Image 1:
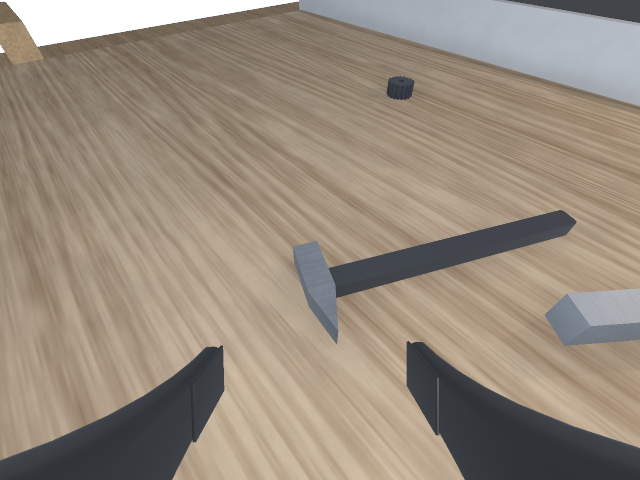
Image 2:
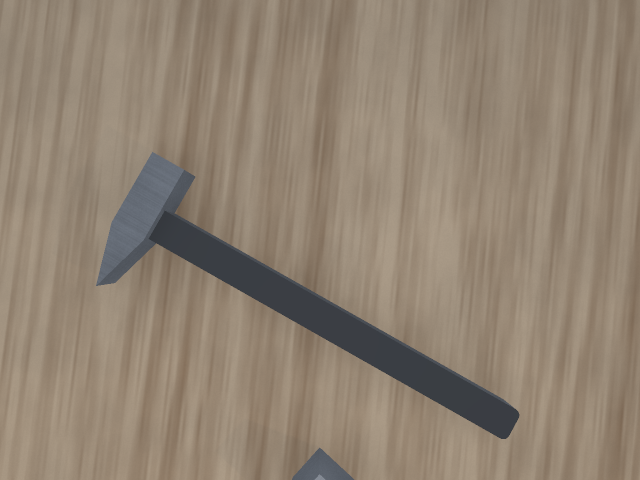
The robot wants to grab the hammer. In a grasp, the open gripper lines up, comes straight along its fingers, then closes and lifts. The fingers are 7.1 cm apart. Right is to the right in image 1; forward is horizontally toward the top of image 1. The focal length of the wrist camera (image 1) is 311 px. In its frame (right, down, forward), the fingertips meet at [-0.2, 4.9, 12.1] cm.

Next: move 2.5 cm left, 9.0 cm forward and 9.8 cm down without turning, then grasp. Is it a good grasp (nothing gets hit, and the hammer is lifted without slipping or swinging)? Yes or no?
No

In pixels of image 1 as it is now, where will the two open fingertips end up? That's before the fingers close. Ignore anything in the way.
[243, 300] and [330, 298]
